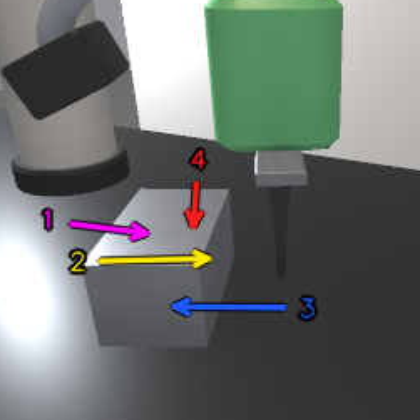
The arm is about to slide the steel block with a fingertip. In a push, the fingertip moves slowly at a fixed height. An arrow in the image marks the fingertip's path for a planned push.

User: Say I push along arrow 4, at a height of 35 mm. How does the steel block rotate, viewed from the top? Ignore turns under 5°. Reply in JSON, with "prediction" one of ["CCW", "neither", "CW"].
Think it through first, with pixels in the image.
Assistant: The push goes from (196, 183) to (193, 225).
In the image, it goes mostly down.
The center of mass is at (170, 260). Projected to the push's height, it's at (167, 239).
The push's line passes right of the center of mass.
Pushing down, right of the center of mass, turns it clockwise.
Answer: {"prediction": "CW"}
